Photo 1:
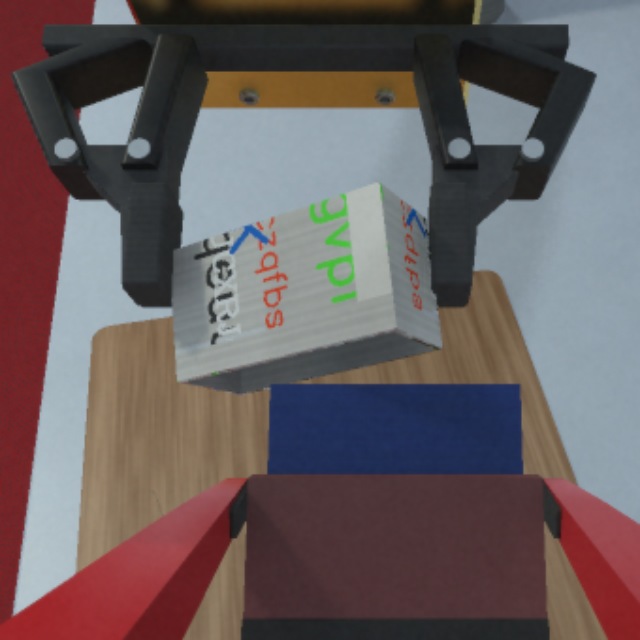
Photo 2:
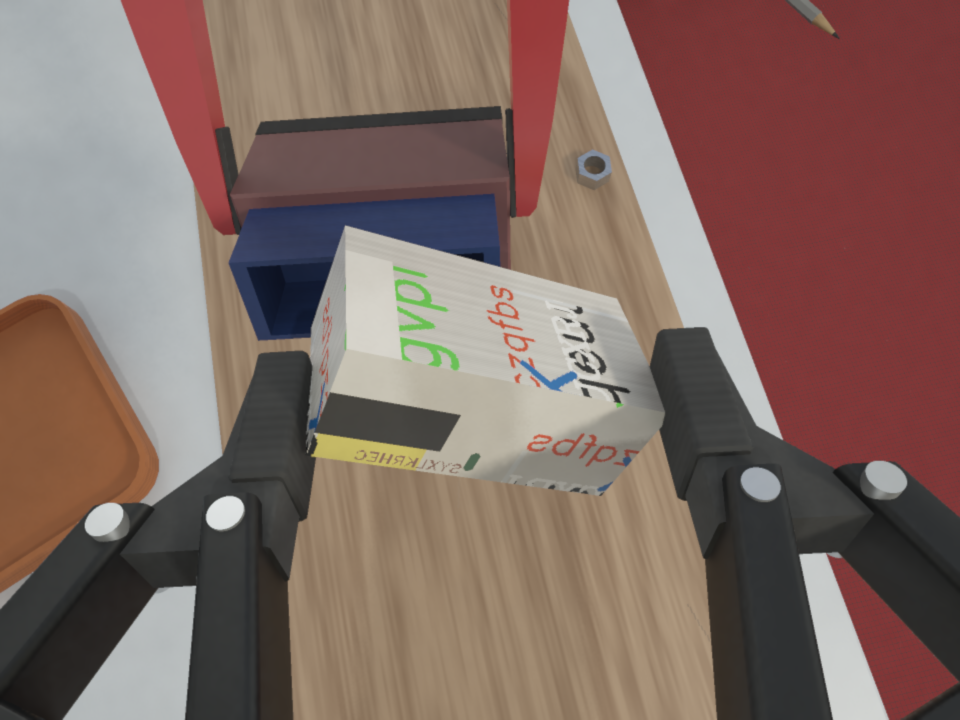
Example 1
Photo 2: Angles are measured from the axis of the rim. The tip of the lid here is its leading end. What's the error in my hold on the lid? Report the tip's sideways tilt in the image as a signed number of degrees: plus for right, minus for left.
-6°
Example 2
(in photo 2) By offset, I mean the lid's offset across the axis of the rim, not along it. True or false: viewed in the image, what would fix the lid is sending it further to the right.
False
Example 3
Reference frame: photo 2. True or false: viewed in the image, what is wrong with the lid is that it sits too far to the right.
True
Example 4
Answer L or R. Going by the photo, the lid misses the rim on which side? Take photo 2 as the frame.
R
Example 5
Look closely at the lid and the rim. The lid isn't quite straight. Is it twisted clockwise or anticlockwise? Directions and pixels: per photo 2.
clockwise
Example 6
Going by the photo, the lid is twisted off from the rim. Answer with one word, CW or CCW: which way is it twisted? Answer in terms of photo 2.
CW
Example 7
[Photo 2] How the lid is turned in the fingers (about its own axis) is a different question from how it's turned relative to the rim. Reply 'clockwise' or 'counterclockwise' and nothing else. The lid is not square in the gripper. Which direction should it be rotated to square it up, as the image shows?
counterclockwise
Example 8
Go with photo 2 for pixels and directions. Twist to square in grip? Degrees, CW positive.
-26°
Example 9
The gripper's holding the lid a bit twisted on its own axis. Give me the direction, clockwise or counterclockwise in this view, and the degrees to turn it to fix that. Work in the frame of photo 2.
Counterclockwise, 26°
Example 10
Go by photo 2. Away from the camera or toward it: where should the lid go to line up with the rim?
Away from it
